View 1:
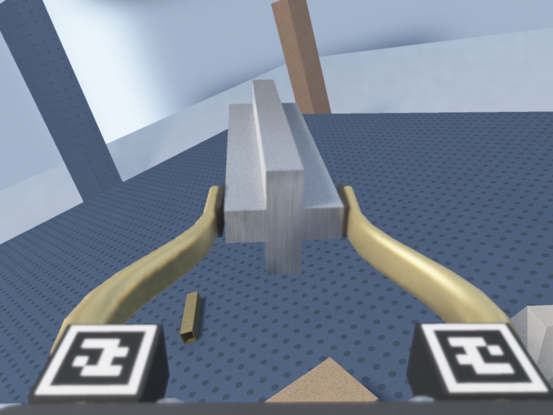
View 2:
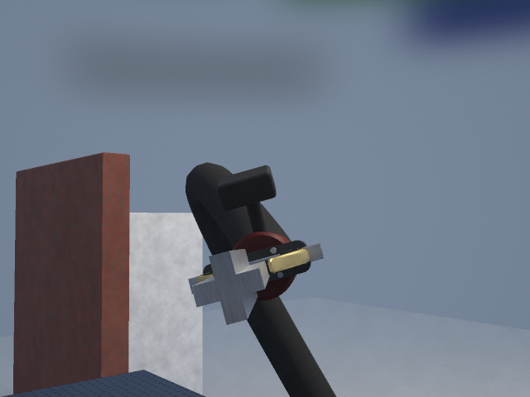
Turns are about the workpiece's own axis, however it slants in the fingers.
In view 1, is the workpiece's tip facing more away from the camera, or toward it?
Away
